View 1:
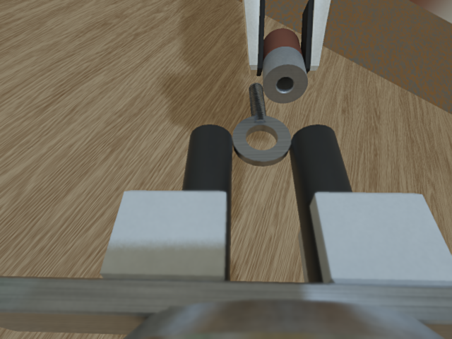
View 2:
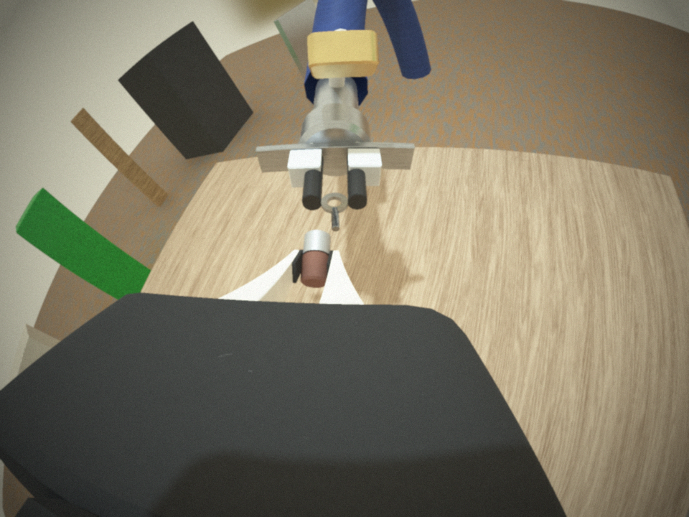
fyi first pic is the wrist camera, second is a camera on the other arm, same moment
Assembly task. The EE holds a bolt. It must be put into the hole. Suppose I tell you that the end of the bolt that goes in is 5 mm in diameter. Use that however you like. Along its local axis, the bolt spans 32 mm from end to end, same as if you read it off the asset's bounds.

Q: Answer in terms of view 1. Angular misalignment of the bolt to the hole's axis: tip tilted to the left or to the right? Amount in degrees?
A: left, 3°

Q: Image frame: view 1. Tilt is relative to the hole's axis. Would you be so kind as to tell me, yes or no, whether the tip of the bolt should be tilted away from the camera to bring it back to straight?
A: Yes

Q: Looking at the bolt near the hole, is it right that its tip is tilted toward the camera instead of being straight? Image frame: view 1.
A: Yes

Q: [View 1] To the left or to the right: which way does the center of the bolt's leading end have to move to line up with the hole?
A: right

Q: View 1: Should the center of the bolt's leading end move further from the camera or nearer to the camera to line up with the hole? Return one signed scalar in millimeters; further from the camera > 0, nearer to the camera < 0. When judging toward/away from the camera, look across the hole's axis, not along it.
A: 3

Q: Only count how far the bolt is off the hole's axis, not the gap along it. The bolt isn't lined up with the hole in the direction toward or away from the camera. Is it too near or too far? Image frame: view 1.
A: Too near

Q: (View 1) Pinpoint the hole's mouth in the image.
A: (285, 85)

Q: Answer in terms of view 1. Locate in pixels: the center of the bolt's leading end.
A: (255, 87)

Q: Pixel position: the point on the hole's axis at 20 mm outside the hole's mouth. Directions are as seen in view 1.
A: (289, 120)

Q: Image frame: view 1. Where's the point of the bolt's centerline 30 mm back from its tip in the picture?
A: (263, 159)

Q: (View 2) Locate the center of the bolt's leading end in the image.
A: (335, 229)

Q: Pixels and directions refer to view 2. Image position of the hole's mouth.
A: (317, 237)

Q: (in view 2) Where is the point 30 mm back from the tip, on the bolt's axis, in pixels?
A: (334, 196)

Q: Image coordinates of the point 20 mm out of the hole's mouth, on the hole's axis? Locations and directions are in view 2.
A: (320, 210)

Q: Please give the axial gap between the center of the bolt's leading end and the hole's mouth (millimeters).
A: 5 mm

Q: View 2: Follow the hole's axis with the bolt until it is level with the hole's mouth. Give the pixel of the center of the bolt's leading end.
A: (335, 235)

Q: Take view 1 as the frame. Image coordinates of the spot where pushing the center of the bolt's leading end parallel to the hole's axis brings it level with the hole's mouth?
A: (255, 80)
